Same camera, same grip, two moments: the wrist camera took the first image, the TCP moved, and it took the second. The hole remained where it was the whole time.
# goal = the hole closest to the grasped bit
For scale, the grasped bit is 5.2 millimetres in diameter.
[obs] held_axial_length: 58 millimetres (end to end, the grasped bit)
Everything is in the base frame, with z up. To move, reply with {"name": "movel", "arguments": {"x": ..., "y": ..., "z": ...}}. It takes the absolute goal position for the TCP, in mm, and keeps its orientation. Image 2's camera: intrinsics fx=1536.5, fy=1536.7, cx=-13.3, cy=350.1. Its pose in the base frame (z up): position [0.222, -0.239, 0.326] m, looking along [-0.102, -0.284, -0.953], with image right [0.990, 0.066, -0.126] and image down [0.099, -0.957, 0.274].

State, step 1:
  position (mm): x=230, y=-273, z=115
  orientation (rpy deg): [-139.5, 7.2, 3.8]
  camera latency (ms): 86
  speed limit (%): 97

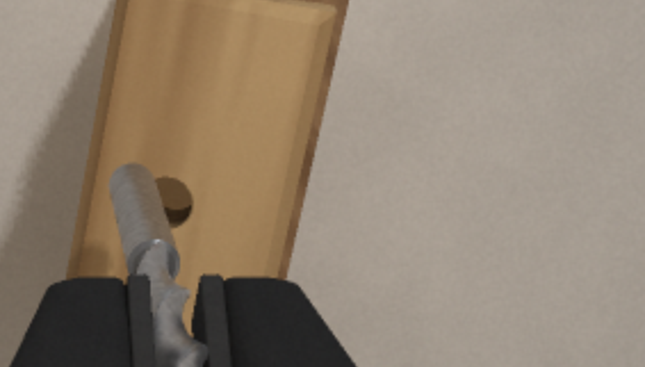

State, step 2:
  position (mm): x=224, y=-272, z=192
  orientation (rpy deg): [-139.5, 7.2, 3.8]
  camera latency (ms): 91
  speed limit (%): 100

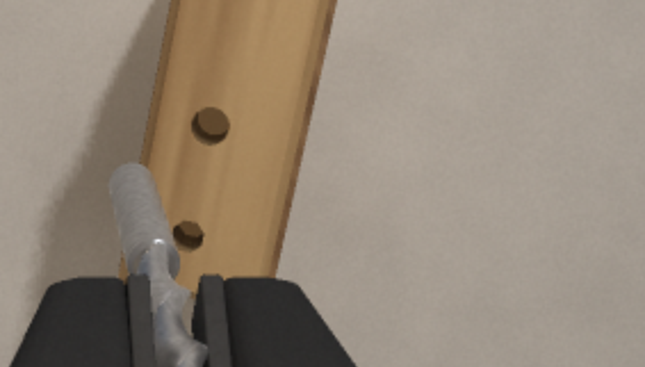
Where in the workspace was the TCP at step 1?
x=230, y=-273, z=115

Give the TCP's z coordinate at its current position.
192 mm
